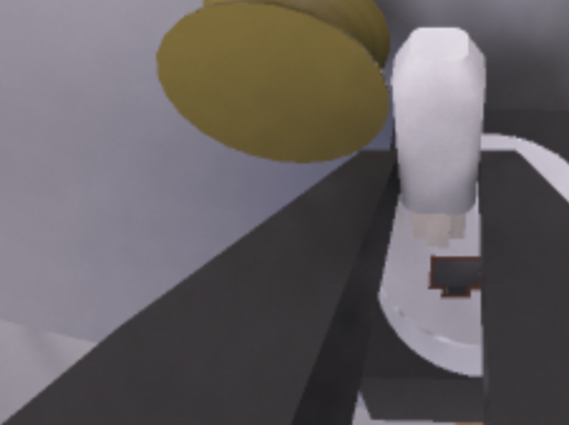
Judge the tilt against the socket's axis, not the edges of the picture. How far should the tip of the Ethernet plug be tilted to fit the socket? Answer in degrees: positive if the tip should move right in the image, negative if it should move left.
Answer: +2.2°

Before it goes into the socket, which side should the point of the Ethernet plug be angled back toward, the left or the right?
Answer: It should be angled back toward the right.

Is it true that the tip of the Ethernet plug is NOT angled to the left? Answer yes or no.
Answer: no

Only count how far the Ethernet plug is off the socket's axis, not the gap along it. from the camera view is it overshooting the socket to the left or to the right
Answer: to the left
